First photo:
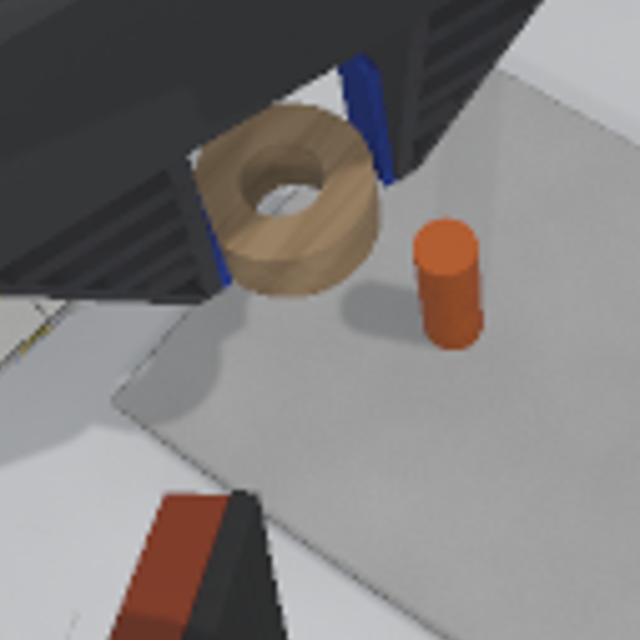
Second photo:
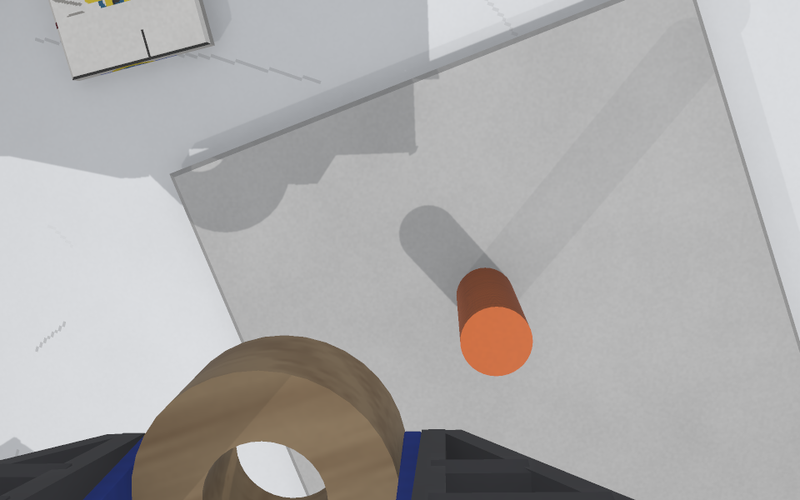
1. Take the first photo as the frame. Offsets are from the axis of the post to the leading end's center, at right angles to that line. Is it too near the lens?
Yes

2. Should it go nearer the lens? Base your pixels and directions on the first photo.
No

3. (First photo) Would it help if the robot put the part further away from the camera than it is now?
Yes

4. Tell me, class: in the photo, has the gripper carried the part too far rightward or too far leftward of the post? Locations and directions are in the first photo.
It has carried it too far leftward.
